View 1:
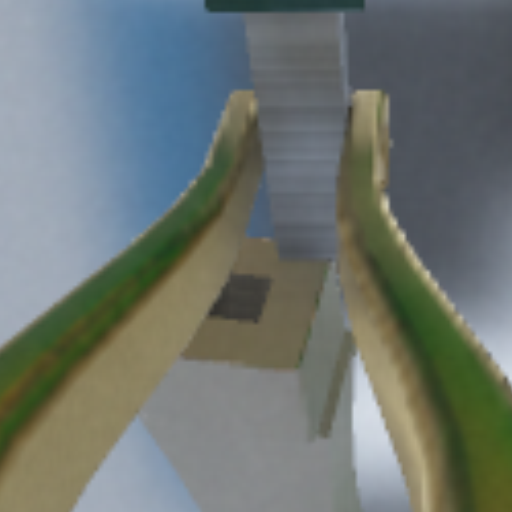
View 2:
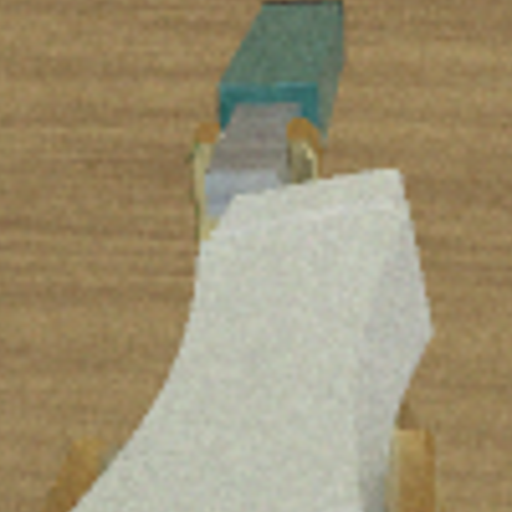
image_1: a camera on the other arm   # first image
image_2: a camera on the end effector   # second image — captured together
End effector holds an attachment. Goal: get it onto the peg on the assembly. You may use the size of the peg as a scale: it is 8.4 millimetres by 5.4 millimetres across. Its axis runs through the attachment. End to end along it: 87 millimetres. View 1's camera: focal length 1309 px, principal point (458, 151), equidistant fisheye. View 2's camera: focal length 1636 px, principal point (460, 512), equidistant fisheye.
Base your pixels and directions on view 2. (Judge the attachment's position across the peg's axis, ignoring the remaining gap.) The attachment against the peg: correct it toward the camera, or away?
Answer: toward the camera
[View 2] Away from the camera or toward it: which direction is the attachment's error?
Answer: Away from the camera.
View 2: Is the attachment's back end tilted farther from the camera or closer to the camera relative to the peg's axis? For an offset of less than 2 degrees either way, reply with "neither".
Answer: neither
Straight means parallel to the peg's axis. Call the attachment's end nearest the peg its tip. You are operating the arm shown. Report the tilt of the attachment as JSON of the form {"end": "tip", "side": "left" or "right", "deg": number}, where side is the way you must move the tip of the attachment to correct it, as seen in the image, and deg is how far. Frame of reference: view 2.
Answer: {"end": "tip", "side": "left", "deg": 2}
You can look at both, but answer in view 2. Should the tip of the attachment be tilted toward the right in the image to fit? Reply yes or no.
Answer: no
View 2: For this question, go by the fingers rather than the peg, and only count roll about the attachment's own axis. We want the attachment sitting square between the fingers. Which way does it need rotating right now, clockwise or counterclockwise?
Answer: It needs rotating clockwise, by 9°.
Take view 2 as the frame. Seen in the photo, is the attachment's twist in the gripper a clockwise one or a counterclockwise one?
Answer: It's a counterclockwise twist.
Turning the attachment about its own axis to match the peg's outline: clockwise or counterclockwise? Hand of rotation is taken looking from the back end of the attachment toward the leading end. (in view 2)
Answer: Clockwise
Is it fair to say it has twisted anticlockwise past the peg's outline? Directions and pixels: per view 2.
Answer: Yes
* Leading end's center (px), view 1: (225, 295)
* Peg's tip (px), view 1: (319, 241)
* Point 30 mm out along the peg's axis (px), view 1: (338, 403)
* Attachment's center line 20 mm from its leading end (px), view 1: (254, 401)
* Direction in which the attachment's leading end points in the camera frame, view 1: [-0.03, -0.70, -0.71]
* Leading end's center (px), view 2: (327, 251)
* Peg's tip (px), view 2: (242, 194)
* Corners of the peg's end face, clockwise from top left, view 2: (204, 173), (277, 170), (279, 215), (207, 218)
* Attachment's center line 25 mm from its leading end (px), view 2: (306, 322)
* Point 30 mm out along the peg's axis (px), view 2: (211, 279)
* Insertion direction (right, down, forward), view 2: [-0.02, -0.46, 0.89]
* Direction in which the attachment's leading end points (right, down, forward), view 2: [0.01, -0.44, 0.90]
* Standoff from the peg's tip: 1 mm
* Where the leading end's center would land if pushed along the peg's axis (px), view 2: (328, 249)
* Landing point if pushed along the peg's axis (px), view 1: (224, 291)
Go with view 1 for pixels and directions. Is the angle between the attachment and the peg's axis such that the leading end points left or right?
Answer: Left
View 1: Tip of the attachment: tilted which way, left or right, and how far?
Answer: 2° to the left
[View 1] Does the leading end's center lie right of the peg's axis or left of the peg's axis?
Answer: Left
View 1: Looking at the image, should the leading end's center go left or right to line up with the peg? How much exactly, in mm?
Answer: 11 mm right
